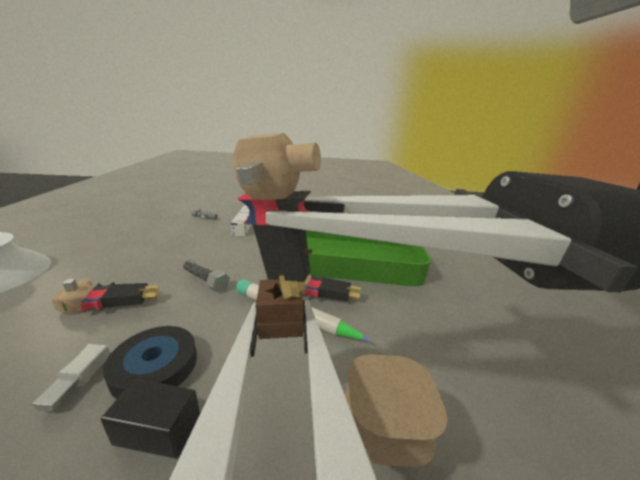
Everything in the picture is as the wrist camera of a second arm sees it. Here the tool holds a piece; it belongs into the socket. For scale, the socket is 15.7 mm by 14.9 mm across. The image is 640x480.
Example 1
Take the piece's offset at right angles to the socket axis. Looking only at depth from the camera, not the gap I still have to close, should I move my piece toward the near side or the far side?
Toward the far side.
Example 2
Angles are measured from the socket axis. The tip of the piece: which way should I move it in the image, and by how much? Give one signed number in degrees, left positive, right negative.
8°
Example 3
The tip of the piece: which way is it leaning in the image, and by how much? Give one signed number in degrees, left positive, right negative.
-8°
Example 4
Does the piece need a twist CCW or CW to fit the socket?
It needs a 22° twist CCW.
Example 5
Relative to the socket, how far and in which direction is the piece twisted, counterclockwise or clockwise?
It's twisted 22° clockwise.
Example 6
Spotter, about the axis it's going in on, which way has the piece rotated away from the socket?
Clockwise
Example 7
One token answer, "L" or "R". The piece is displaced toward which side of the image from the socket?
R
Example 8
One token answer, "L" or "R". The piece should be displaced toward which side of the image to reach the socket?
L
